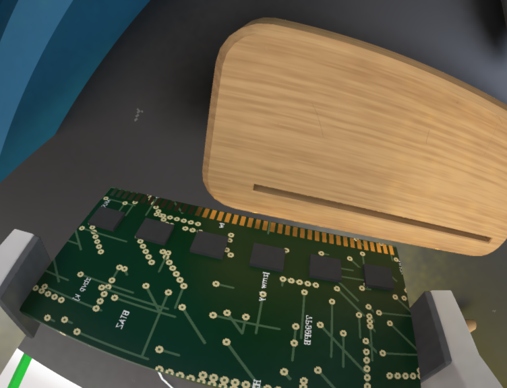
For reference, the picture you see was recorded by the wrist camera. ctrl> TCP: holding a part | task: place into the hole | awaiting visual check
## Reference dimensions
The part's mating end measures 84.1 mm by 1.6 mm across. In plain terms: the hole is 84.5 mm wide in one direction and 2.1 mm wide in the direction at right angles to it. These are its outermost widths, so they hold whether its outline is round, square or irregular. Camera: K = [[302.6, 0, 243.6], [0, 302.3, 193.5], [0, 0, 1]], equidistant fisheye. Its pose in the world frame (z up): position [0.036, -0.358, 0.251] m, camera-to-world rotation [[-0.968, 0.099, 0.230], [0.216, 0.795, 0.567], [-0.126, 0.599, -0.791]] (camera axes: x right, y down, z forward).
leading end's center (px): [251, 219]
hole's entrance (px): [396, 219]
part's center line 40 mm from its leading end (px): [214, 359]
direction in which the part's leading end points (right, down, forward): [0.18, -0.59, 0.79]
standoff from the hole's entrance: 4 mm
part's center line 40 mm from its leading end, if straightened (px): [226, 361]
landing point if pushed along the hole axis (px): [252, 210]
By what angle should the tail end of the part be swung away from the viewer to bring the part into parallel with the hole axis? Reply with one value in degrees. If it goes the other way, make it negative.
1
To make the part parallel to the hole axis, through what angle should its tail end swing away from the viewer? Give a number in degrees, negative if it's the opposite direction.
1
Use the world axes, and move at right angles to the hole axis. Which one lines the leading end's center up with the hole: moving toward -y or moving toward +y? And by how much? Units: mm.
+y, 8 mm
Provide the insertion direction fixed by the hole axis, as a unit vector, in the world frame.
[0.00, 0.00, -1.00]
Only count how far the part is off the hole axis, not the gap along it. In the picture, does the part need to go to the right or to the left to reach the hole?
It needs to go to the right.
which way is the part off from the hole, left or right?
left
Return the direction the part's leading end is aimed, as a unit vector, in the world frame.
[-0.05, 0.02, -1.00]
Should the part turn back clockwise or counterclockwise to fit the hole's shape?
clockwise
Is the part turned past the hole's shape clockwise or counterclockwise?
counterclockwise
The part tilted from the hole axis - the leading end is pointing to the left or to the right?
right
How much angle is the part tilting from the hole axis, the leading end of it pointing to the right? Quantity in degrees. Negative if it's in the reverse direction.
3
